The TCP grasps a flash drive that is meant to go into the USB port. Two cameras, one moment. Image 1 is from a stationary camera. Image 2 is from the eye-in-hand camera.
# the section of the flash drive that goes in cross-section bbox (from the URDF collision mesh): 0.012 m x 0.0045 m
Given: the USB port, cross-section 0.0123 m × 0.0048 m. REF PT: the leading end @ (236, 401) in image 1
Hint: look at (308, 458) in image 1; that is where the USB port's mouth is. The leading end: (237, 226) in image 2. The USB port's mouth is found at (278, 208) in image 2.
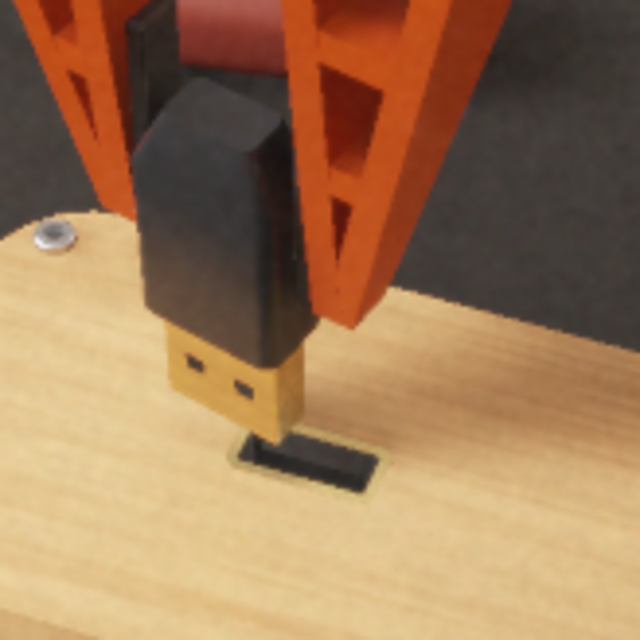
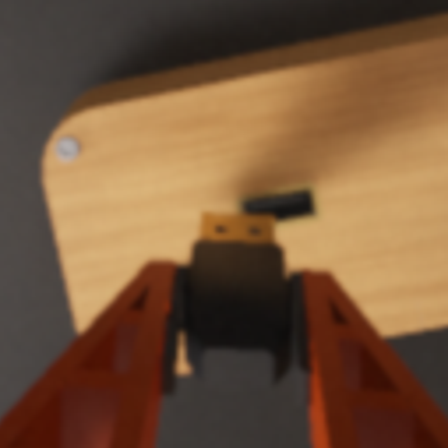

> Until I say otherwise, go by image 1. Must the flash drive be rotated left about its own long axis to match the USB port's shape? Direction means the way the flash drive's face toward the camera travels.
No
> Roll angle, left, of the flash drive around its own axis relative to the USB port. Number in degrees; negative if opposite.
14.3
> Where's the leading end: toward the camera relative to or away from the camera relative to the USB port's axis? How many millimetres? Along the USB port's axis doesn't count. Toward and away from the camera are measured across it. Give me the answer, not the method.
Away, 3.1 mm
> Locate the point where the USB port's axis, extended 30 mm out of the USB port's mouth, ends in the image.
(306, 225)
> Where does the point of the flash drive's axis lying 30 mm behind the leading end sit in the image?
(225, 167)
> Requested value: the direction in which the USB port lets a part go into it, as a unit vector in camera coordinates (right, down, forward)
[-0.03, 0.70, 0.72]
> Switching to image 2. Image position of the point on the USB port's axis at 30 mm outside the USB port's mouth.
(286, 309)
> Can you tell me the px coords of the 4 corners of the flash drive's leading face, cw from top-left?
(201, 211), (274, 214), (273, 241), (200, 238)
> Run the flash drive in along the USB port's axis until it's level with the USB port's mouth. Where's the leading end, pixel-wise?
(237, 213)
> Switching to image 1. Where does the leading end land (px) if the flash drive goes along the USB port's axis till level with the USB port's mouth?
(238, 434)
